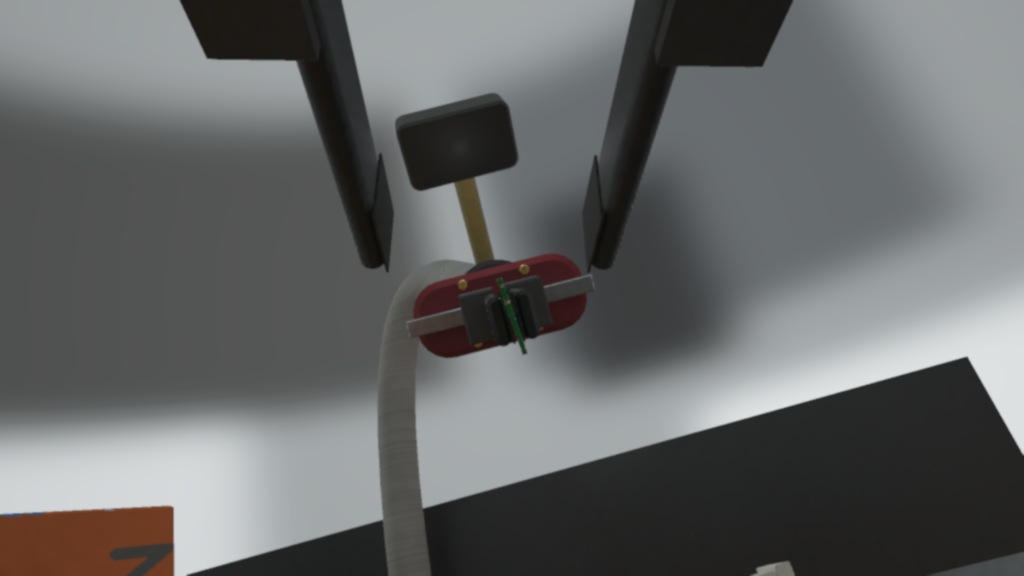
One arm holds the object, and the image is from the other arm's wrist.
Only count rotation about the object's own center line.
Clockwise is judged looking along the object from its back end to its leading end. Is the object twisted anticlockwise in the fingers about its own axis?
no
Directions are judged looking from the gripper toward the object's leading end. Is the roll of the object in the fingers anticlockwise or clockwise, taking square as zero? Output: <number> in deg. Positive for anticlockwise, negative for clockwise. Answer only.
-5
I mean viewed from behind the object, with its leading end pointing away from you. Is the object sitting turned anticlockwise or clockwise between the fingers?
clockwise
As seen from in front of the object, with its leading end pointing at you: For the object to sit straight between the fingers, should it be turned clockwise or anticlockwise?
clockwise
